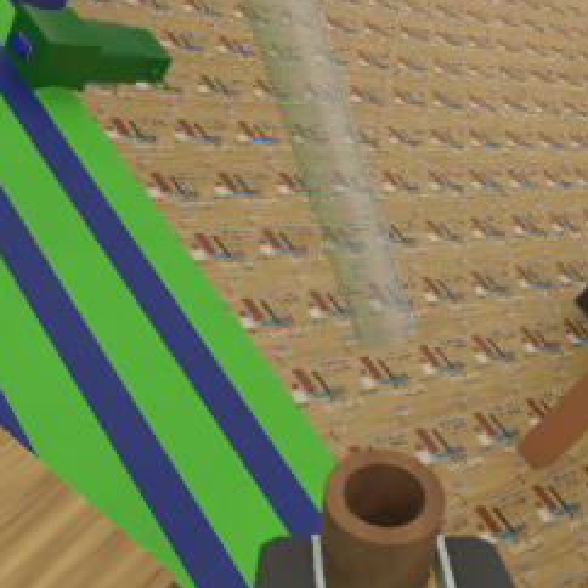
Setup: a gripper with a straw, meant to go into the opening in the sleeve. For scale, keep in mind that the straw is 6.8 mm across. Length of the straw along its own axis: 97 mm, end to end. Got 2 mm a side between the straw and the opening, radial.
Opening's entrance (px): (384, 494)
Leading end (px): (384, 331)
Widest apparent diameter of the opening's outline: 83 px
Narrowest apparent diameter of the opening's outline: 63 px
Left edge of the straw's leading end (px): (355, 336)
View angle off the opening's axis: 40°
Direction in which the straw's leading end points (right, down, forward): [0.33, 0.81, 0.49]
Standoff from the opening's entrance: 2.77 cm
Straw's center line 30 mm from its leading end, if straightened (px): (418, 86)
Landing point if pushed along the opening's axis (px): (363, 489)
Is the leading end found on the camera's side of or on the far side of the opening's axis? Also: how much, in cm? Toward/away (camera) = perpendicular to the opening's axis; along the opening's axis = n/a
Far side, 0.02 cm
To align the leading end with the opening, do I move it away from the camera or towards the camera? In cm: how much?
Towards, 0.02 cm
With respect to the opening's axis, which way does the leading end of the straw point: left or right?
Right
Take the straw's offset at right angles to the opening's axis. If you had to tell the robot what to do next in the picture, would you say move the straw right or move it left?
I'd say move it right.
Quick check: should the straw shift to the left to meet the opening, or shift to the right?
It should shift to the right.
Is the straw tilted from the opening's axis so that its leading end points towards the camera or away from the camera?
Towards
